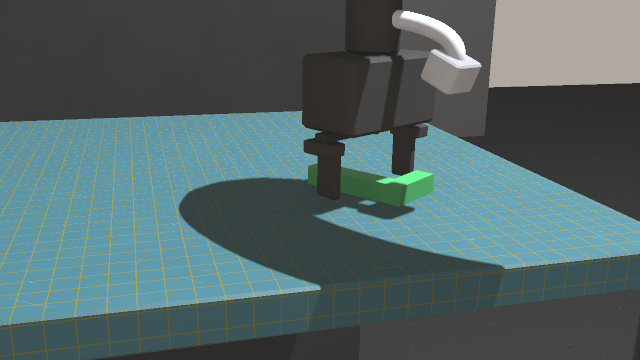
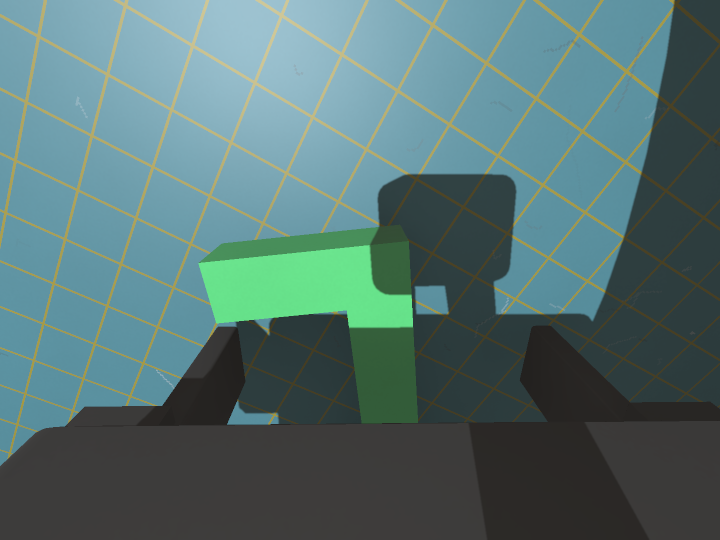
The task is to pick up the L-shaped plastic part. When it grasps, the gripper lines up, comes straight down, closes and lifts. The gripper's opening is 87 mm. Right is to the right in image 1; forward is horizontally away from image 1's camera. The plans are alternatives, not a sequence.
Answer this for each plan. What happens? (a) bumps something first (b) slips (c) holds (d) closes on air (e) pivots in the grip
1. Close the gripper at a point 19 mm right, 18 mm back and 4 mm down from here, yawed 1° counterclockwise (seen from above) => a
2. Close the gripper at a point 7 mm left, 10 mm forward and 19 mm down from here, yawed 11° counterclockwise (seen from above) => a
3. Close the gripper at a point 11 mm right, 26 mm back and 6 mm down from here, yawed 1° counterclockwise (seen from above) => a
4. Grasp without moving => c
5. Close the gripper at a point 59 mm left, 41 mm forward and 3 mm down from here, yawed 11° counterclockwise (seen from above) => d
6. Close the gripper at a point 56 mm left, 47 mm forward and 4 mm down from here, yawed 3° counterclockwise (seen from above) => d
